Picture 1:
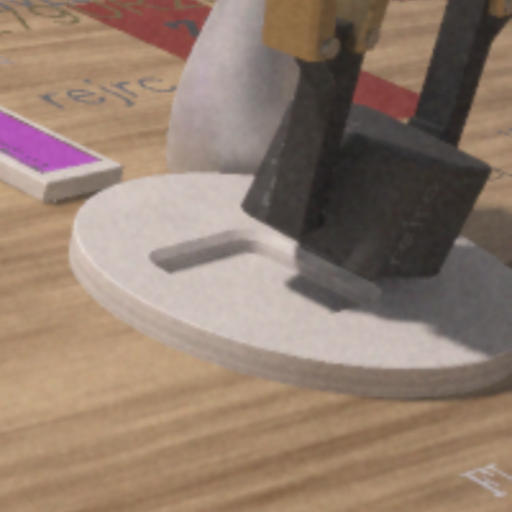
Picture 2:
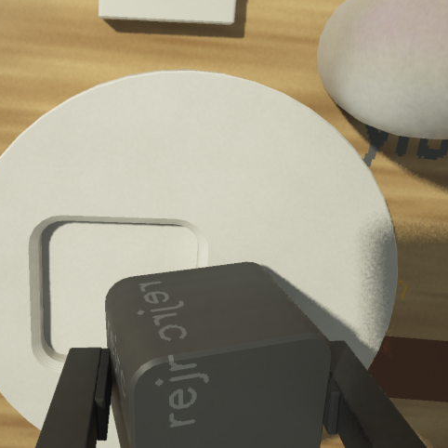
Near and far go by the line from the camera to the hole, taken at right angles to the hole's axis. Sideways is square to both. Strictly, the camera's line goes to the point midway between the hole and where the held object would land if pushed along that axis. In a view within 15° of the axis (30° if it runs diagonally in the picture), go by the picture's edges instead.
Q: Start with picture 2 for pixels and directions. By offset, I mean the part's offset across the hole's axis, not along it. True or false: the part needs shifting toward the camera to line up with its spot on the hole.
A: True
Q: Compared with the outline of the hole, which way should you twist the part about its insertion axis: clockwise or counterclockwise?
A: Twist it clockwise.
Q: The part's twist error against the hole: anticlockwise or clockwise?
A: The twist error is anticlockwise.
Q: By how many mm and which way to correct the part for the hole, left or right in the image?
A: 16.5 mm left
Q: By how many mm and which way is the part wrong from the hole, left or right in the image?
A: 16.5 mm right
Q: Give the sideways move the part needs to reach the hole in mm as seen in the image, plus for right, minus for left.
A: -16.5 mm
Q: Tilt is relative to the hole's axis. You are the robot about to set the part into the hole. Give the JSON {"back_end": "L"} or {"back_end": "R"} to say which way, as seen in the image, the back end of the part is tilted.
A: {"back_end": "R"}
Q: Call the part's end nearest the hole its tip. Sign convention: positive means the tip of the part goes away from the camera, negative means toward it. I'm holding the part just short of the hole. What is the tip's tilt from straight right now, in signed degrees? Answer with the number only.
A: -5
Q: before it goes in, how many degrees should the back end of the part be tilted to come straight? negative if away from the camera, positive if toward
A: +5°
